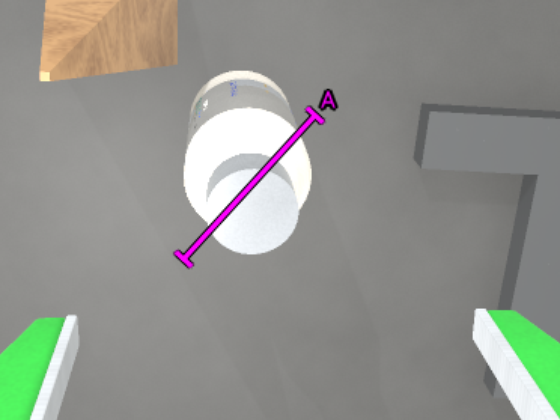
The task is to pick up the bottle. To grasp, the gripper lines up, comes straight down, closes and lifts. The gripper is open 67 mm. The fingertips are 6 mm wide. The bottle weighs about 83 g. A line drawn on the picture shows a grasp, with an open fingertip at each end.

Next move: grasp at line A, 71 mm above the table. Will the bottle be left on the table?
No.
